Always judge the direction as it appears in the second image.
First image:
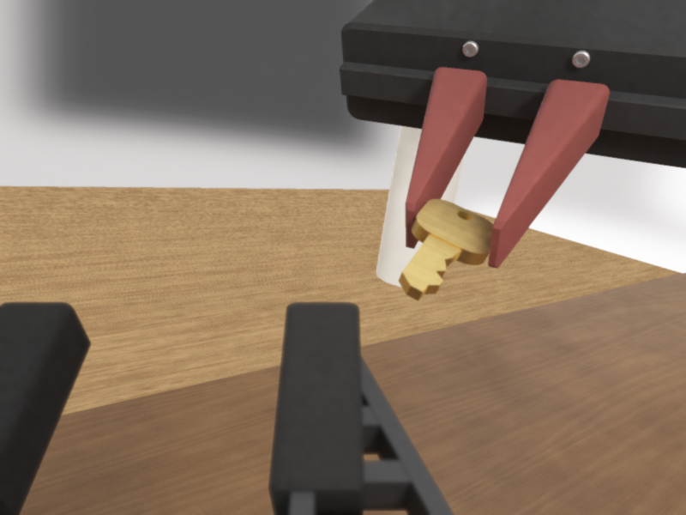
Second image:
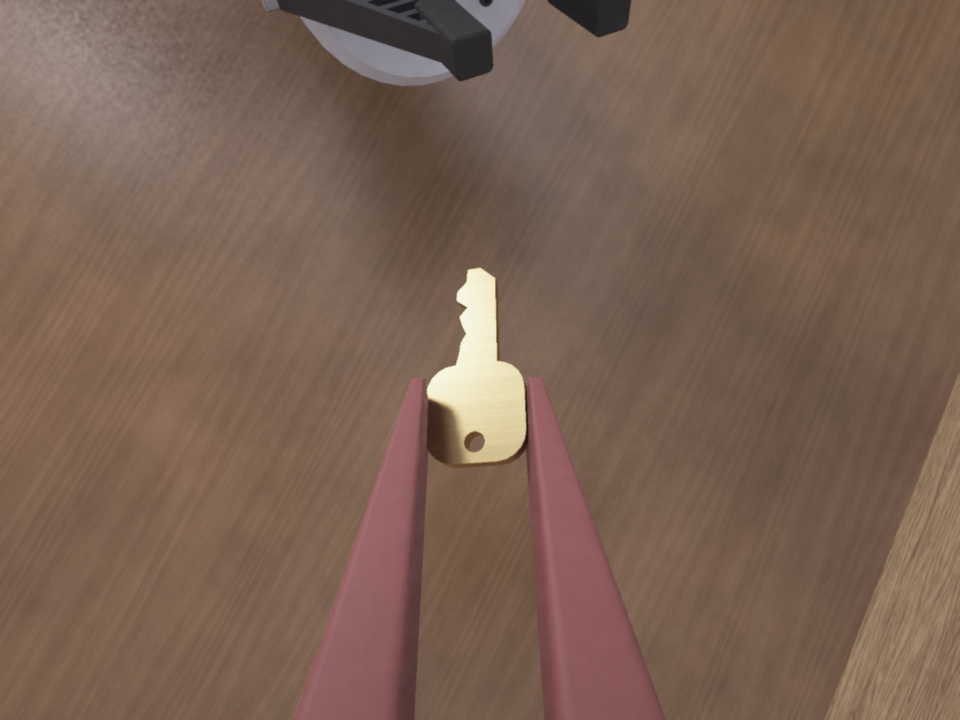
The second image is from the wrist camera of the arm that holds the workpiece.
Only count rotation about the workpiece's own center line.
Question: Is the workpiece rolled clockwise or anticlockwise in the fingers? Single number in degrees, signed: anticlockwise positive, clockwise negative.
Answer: 15
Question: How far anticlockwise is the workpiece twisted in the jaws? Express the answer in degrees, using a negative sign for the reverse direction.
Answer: 15
